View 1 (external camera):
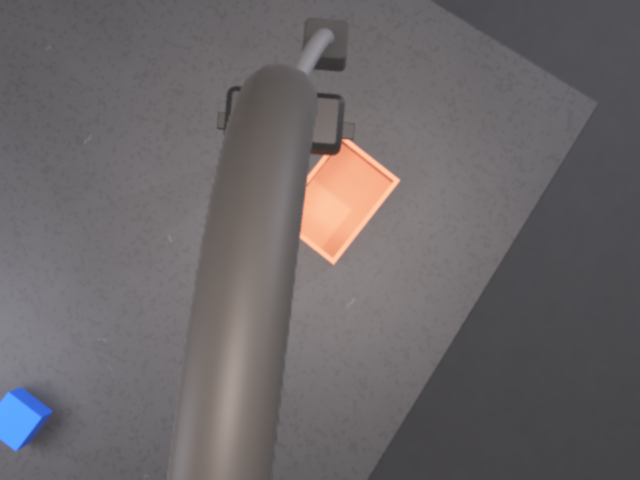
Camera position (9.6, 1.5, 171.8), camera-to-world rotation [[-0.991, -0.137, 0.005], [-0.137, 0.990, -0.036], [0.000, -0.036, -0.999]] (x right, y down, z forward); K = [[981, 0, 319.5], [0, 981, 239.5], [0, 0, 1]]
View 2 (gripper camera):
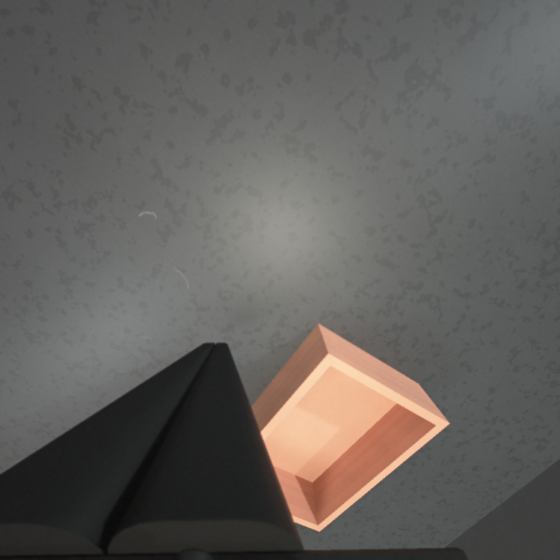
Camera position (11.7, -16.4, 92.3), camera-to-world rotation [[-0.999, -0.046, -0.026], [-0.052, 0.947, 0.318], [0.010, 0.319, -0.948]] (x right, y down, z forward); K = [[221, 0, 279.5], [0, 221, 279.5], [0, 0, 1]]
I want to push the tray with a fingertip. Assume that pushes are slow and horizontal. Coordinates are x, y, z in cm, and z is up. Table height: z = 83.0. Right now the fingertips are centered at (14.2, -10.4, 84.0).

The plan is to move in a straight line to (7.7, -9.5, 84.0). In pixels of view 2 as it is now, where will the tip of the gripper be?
(357, 367)

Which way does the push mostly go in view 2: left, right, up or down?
right

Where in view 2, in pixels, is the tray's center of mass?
(317, 428)

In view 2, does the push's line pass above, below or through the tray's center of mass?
Above it

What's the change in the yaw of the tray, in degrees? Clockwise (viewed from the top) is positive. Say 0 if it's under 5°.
29

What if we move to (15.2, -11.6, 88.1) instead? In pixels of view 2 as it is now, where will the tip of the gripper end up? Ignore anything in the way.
(128, 403)
